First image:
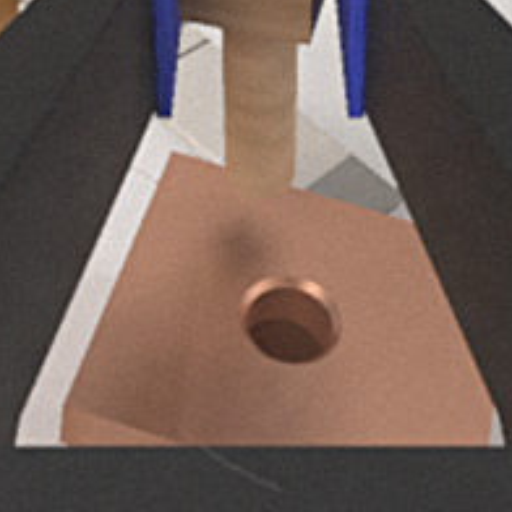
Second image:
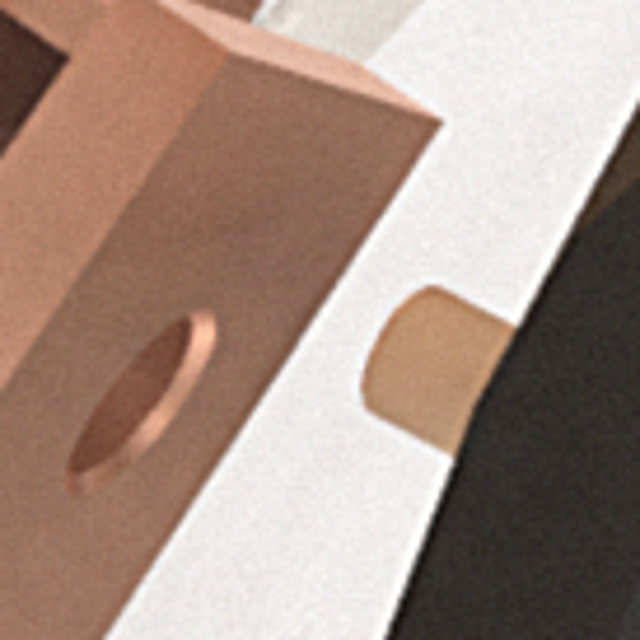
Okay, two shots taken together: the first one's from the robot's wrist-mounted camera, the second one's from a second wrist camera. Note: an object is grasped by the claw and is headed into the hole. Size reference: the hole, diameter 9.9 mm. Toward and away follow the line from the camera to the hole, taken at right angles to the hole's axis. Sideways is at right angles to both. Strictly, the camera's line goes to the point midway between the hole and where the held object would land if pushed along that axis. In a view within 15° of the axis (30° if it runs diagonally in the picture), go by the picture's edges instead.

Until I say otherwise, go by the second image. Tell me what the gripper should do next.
Swing the object's tail end 6° down in the image and 6° farther from the camera, pivoting on its tip. Move the object 10 mm down in the image and 11 mm closer to the camera. Then slide it straight in.

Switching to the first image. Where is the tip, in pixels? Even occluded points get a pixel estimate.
[260, 173]

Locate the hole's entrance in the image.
[290, 319]

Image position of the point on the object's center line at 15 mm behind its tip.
[260, 85]

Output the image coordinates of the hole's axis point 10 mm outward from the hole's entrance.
[305, 262]

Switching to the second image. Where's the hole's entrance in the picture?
[142, 403]

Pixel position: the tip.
[396, 344]

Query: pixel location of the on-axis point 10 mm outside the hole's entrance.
[284, 507]

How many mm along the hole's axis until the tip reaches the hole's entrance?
7 mm

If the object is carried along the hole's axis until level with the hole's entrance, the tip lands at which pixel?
[308, 282]

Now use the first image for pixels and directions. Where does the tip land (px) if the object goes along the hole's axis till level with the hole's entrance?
[252, 211]

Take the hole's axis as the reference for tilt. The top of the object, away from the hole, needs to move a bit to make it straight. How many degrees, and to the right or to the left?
7° to the right

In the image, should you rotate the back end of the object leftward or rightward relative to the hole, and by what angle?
Rightward, 7°
